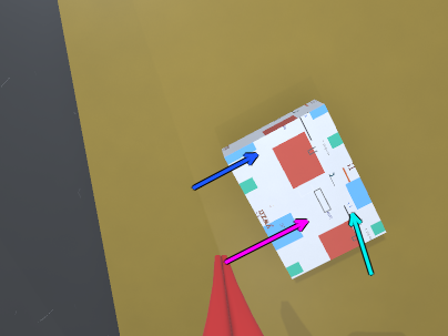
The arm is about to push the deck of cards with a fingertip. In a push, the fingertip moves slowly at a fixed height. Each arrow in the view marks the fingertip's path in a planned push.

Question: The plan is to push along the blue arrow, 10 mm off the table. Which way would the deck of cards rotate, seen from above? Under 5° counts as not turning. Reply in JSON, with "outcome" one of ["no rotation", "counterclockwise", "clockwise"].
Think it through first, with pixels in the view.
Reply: The push goes from [194, 187] to [255, 155].
In the view, it goes mostly right.
The center of mass is at [303, 190].
The push's line passes above the center of mass.
Pushing right, above the center of mass, turns it clockwise.
Answer: {"outcome": "clockwise"}
